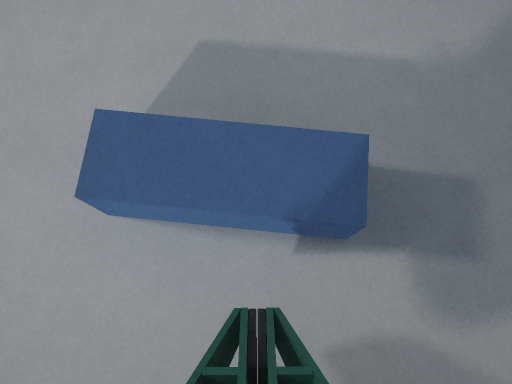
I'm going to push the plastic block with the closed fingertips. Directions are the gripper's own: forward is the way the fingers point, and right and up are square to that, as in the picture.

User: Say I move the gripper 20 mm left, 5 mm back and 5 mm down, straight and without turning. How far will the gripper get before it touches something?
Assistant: All the way
